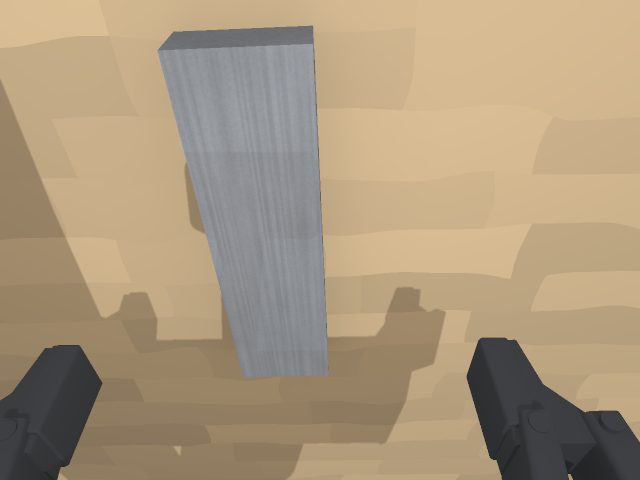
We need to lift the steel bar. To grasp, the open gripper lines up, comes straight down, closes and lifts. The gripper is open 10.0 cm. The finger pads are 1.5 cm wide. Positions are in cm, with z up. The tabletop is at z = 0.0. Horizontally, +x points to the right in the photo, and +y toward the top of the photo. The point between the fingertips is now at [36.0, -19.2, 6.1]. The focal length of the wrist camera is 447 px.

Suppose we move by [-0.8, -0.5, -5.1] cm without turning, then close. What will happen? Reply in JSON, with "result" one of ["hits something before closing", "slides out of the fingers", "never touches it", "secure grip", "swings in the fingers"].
{"result": "secure grip"}

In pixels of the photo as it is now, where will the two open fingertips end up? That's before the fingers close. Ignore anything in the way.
[130, 251] and [409, 245]

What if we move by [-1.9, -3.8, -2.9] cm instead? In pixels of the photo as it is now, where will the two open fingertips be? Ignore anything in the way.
[104, 357] and [376, 352]

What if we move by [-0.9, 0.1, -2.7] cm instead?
[95, 286] and [418, 280]

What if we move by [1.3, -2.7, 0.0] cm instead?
[164, 416] and [494, 411]

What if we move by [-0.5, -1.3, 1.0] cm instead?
[74, 425] and [449, 419]

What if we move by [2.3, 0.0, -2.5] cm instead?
[198, 294] and [524, 287]

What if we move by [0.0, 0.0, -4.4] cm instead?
[142, 254] and [437, 248]
